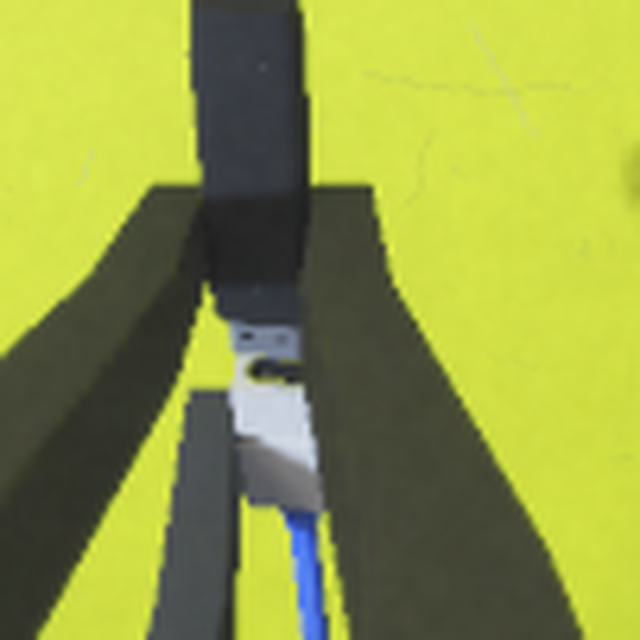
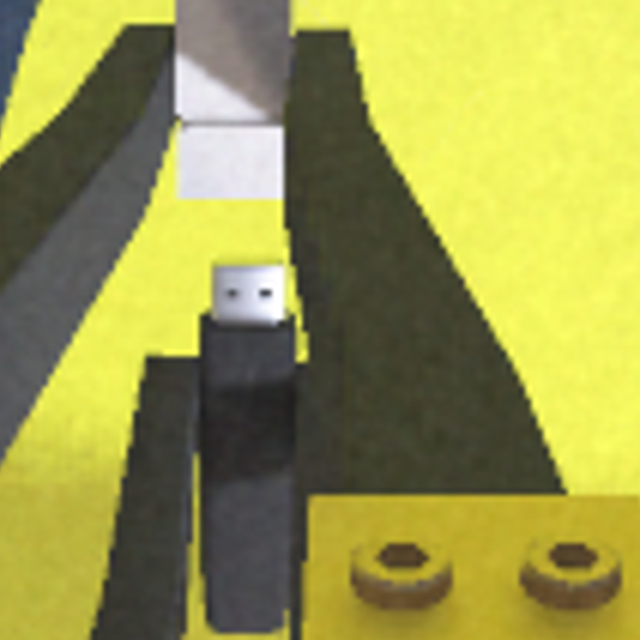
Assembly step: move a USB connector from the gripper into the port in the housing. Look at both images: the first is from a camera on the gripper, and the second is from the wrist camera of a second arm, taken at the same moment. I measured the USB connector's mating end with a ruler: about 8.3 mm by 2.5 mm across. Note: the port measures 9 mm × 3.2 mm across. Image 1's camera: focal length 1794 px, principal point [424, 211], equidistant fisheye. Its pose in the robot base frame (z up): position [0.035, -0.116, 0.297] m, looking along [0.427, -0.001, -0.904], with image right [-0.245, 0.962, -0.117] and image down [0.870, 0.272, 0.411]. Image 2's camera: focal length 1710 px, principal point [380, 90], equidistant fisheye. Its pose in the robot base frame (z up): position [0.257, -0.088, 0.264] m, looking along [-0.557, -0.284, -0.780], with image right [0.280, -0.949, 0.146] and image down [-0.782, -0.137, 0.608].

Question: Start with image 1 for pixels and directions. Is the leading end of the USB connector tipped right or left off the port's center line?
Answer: left
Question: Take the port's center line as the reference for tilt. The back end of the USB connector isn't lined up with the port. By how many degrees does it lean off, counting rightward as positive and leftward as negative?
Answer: +2°
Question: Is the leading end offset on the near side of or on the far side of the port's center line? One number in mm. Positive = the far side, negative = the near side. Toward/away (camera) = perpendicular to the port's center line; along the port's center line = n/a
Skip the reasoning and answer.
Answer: -3
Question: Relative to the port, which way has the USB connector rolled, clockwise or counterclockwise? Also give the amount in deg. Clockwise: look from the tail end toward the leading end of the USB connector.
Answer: clockwise, 1 deg
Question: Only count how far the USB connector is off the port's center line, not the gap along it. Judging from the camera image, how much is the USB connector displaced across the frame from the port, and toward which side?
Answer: 2 mm toward the left
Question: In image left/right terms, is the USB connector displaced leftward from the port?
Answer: Yes
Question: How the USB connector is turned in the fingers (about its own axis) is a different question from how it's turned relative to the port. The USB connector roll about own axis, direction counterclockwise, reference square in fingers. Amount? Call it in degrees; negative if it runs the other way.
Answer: -6
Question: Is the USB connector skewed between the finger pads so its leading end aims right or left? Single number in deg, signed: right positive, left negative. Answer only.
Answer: 0
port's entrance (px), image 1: [287, 371]
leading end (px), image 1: [267, 349]
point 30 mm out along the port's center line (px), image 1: [269, 180]
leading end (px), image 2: [249, 261]
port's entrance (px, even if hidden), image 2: [234, 188]
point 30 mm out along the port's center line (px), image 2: [238, 433]
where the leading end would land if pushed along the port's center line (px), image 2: [248, 198]
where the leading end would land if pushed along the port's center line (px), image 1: [272, 391]
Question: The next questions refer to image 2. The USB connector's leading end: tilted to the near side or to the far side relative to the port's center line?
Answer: near side
